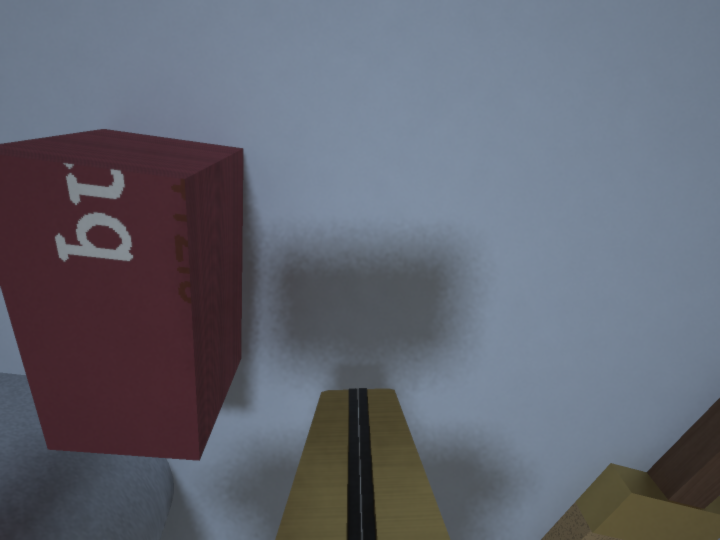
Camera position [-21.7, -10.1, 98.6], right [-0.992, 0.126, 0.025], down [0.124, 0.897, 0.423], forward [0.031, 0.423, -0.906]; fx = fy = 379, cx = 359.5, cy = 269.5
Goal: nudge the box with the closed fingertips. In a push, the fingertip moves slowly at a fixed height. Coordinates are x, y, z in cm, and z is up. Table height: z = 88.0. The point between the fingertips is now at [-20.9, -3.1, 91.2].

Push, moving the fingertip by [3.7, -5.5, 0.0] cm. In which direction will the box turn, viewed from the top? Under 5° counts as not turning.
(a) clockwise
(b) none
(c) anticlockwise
c

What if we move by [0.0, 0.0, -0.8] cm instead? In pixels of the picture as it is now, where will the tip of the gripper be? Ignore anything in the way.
[357, 376]

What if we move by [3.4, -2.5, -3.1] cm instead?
[234, 273]
